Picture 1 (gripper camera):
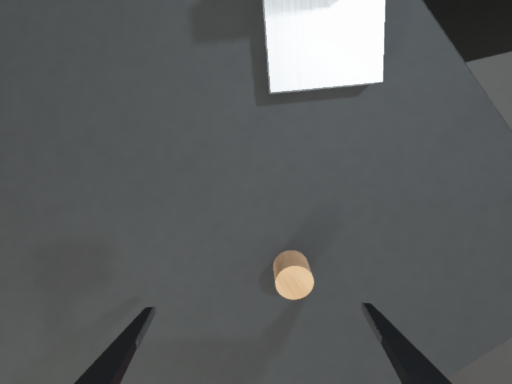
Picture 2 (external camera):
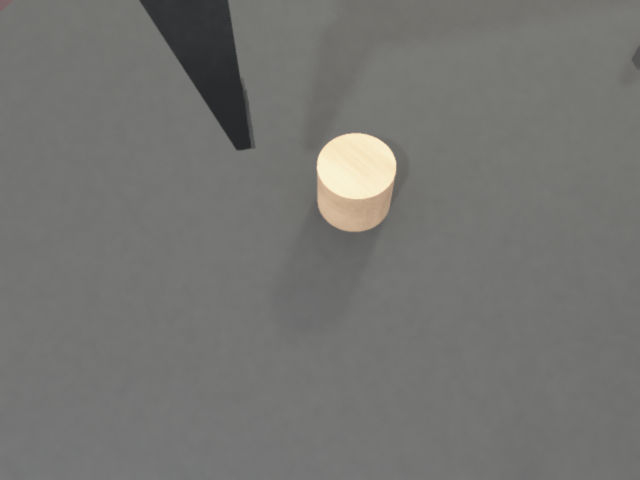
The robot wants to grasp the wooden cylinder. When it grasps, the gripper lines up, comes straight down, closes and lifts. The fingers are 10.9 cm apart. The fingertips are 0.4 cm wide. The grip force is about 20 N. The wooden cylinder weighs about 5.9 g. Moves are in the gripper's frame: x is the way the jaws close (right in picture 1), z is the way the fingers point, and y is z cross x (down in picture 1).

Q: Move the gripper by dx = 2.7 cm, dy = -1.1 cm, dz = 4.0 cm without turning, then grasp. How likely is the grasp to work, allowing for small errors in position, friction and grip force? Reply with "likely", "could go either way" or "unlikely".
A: unlikely

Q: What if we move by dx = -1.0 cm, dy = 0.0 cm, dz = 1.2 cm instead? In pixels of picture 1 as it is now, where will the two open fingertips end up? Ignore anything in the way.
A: (145, 295) and (335, 292)

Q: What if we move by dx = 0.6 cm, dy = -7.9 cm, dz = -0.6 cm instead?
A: (142, 163) and (395, 159)

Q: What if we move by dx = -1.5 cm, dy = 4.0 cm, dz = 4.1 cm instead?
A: (161, 318) and (314, 316)
